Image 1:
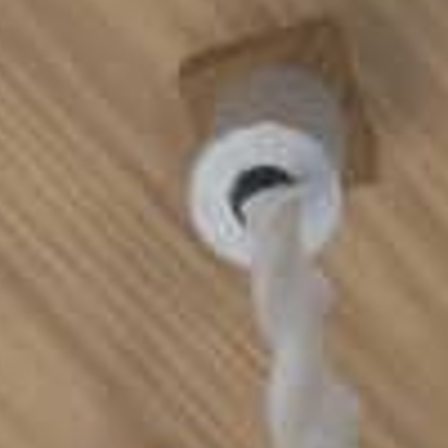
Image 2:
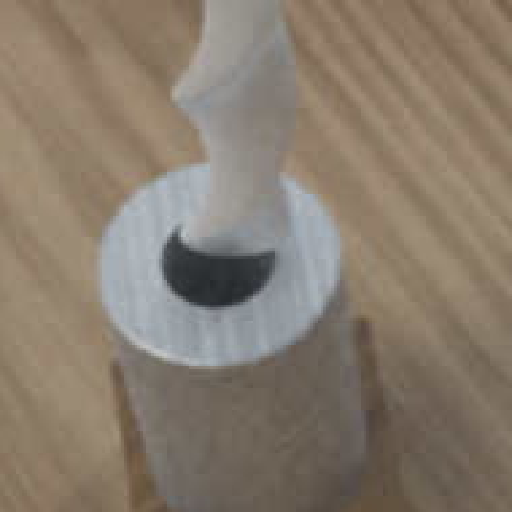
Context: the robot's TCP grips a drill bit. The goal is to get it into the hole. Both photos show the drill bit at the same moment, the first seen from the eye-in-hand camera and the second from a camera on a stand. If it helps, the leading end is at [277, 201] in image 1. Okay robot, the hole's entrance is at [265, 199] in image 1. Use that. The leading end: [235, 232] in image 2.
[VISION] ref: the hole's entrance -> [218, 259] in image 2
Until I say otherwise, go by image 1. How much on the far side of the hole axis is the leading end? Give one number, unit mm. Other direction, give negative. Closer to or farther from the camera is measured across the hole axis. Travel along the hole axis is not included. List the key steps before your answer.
Image 1: leading end at [277, 201], hole at [265, 199]
Image 2: leading end at [235, 232], hole at [218, 259]
Let g be the gap along the axis, d the offset away from image 1's camera, and s the offset to the right in image 1
s ≈ 1.7 mm
In image 1 it looks 0.0 mm out along the axis: 0.34 g + 0.94 d - 0.01 s = 0.0
In image 2 it looks 2.0 mm out along the axis: 0.57 g - 0.72 d - 0.4 s = 2.0
Solving: g = 3.2 mm, d = -1.2 mm
Answer: -1.2
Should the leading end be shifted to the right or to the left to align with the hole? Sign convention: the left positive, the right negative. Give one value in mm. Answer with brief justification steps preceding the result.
Leading end at [277, 201], hole at [265, 199]
Gap along the axis ≈ 3.3 mm
Pushed straight in, it lands at [278, 193]
Its miss has a component of 11.6 px to the right
Scale that way ≈ 6.9 px/mm
Offset = 11.6 / 6.9 = 1.7 mm
Answer: 1.7
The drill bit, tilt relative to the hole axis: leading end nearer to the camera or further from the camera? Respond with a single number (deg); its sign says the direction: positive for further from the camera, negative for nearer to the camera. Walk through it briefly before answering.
If it were straight, the drill bit would be seen about 20° from end-on
It's seen about 27° from end-on
Its back end leans 27 - 20 = 7° further from the camera, so its leading end points nearer to the camera
Answer: -7
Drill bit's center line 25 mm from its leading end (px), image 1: [293, 291]
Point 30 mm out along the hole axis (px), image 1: [250, 280]
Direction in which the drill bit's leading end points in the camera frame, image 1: [-0.14, -0.41, 0.90]
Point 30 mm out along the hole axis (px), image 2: [173, 51]
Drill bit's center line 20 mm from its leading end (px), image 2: [235, 126]
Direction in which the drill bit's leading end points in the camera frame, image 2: [-0.10, 0.29, 0.95]
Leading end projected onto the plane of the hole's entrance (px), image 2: [239, 253]
